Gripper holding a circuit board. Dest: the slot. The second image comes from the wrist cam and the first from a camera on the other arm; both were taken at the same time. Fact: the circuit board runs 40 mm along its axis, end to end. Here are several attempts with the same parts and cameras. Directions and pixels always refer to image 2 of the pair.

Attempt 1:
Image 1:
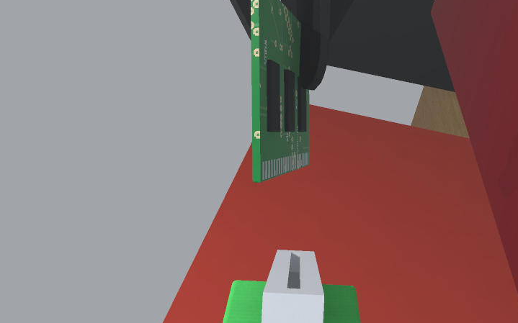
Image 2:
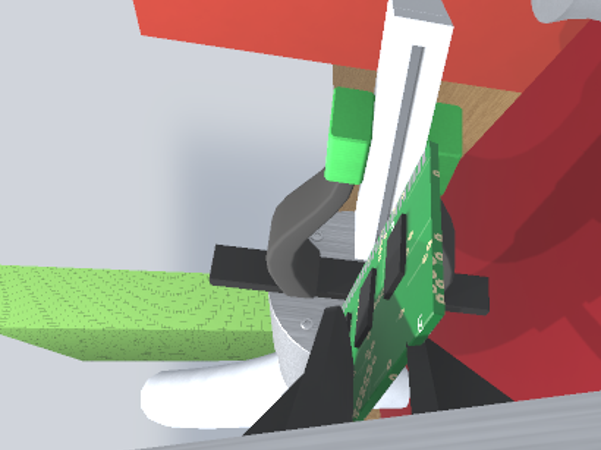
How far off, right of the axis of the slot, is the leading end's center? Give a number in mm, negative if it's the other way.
-4.5
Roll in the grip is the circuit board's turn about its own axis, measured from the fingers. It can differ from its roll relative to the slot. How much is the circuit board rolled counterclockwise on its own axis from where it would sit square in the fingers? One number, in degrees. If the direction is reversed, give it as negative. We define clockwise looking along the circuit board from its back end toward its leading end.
-31
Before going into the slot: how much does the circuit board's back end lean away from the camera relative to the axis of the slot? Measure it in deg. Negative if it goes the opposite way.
6
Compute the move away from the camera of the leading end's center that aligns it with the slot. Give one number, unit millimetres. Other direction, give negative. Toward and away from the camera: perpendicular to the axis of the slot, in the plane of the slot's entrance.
-5.4
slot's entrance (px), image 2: (396, 160)
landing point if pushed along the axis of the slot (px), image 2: (378, 182)
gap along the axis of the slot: 24.1 mm

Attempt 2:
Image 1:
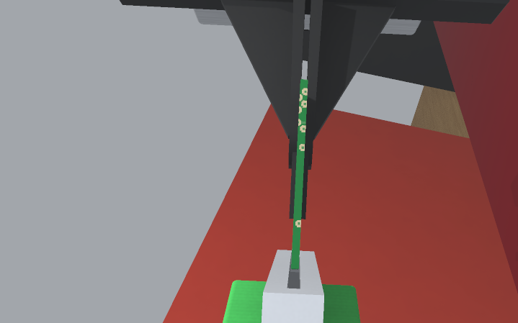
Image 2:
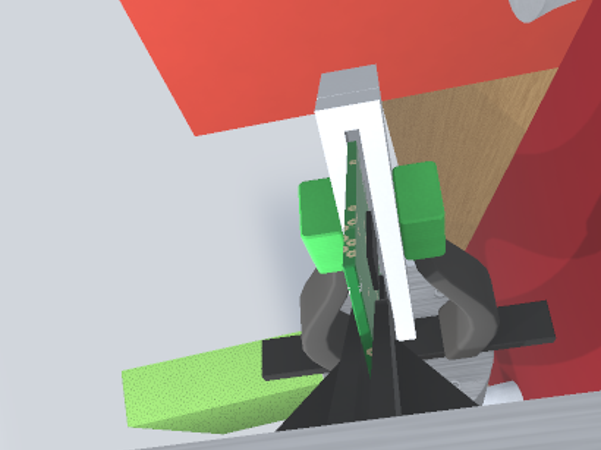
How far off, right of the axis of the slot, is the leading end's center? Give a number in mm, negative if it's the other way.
0.0
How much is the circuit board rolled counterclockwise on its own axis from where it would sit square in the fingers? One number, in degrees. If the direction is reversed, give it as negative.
0
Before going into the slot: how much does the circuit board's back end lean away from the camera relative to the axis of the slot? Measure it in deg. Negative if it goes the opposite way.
0
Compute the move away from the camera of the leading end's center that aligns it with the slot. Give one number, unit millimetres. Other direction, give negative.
0.0
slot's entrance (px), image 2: (373, 243)
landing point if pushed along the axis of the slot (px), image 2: (373, 243)
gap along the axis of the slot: 3.7 mm

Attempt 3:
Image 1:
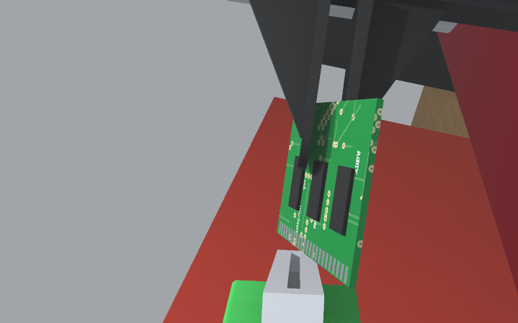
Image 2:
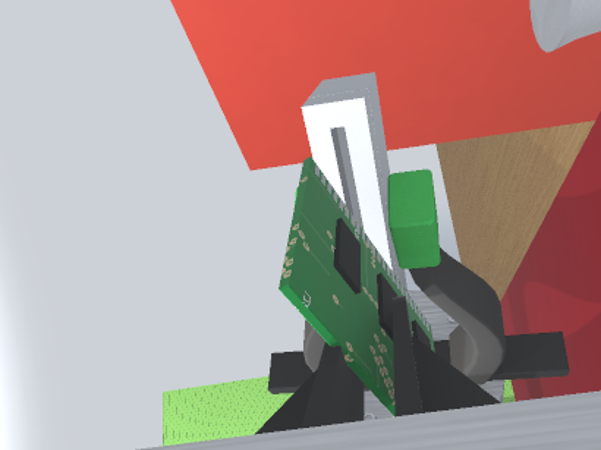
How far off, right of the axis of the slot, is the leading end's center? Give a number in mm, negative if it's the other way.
3.4
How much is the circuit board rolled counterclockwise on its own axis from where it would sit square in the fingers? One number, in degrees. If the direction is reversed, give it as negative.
21
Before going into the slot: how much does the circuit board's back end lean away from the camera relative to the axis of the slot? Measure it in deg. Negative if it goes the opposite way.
3
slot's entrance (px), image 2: (360, 244)
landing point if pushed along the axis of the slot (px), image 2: (376, 245)
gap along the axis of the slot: 3.2 mm

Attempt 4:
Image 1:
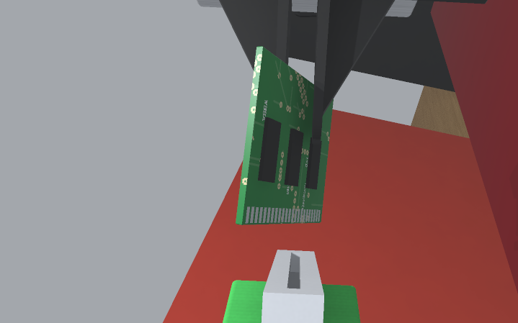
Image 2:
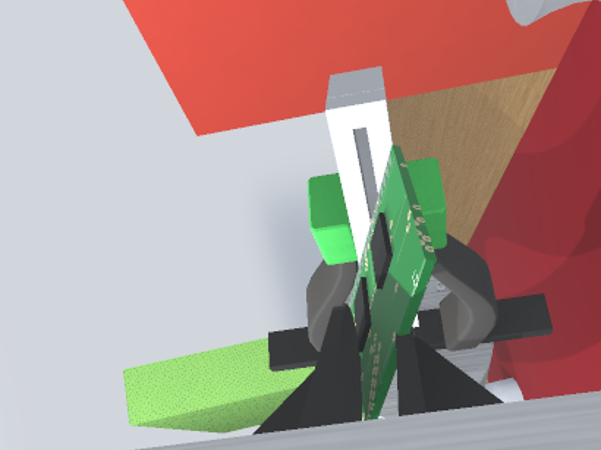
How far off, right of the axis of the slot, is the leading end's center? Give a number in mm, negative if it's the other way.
-3.1
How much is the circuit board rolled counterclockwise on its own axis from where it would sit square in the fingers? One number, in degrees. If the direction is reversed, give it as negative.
-23
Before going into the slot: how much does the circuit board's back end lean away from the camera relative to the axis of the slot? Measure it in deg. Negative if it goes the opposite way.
-2
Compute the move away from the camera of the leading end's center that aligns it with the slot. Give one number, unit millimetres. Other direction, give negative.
1.5
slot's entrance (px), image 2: (379, 234)
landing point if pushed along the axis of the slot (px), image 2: (364, 229)
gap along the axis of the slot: 10.8 mm

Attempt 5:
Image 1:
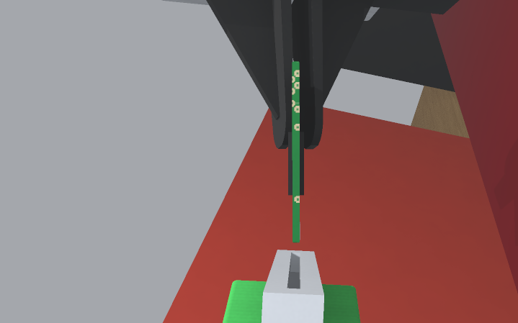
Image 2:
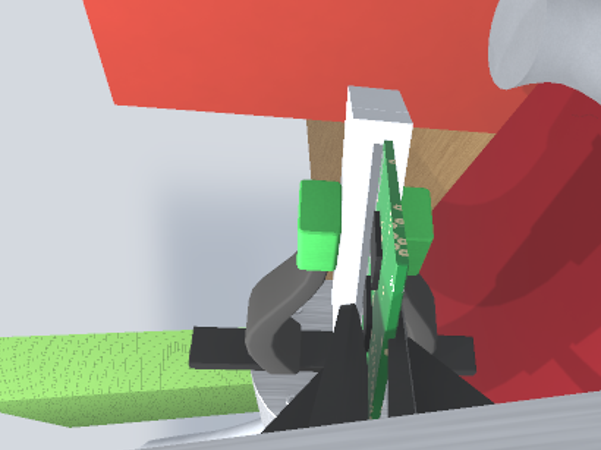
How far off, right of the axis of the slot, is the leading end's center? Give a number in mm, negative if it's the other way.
1.1
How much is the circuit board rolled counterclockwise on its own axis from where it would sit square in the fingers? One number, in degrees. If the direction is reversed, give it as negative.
-16
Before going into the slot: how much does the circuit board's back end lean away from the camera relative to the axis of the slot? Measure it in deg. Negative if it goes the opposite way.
1
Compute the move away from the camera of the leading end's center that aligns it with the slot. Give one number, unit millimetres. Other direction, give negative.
5.0
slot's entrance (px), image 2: (367, 250)
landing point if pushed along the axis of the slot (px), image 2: (370, 230)
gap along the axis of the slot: 9.4 mm
